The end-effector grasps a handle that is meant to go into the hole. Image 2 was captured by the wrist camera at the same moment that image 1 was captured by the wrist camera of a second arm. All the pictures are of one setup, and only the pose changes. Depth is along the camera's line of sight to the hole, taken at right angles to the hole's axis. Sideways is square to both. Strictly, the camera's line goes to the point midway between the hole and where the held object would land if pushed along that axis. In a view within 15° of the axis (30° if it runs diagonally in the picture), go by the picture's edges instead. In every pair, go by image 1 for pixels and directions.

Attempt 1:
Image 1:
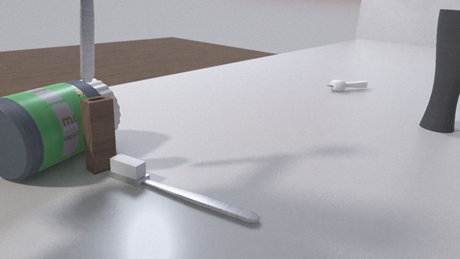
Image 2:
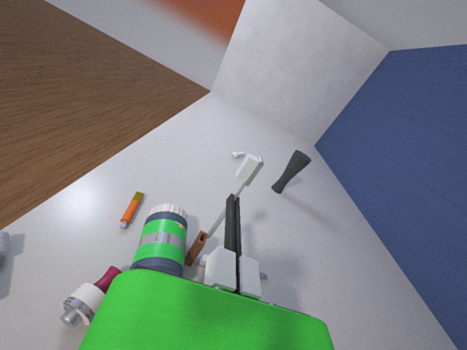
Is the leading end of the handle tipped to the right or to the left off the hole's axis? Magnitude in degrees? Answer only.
Left, 4.1 degrees
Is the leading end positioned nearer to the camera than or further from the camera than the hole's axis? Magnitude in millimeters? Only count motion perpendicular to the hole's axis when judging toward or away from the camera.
Nearer, 6 mm
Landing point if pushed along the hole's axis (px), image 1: (89, 102)
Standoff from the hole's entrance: 12 mm

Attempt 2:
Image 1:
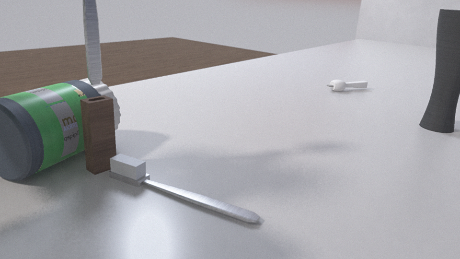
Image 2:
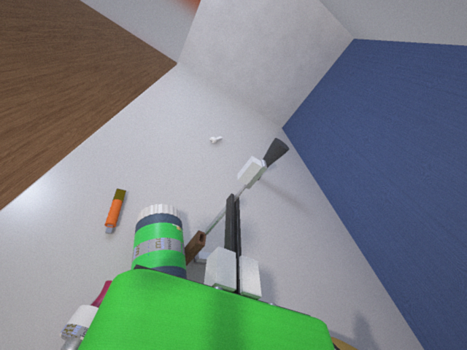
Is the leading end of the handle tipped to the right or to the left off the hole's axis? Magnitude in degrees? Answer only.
0.0 degrees
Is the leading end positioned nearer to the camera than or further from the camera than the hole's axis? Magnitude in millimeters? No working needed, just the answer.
0 mm
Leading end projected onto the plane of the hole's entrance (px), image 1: (96, 99)
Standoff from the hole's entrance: 10 mm
